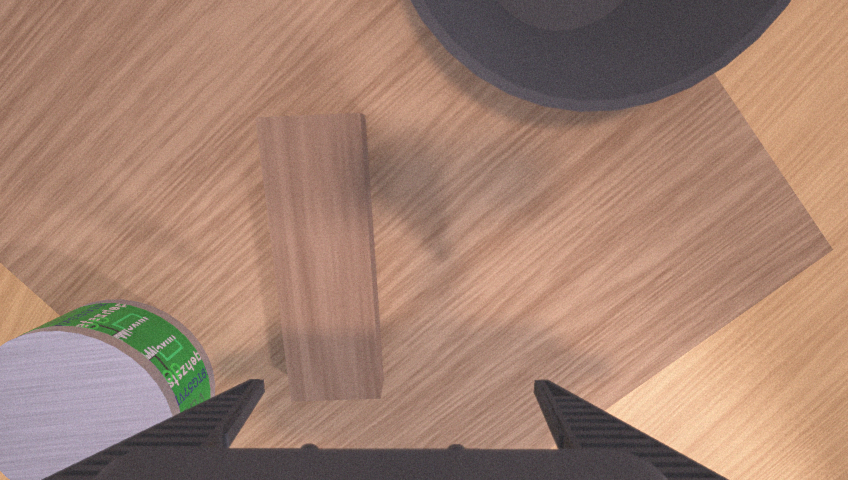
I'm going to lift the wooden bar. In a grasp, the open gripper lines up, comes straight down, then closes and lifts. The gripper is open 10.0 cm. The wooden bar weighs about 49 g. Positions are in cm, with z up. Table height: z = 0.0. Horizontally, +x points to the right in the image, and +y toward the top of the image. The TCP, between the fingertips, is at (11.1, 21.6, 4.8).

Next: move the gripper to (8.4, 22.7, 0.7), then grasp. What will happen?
It's held firmly, and lifts cleanly.

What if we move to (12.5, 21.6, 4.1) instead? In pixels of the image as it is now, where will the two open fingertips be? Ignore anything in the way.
(308, 374) and (564, 374)

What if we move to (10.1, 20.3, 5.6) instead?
(232, 429) and (508, 430)

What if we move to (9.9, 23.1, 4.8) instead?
(228, 350) and (503, 350)

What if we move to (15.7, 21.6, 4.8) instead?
(388, 385) and (657, 386)
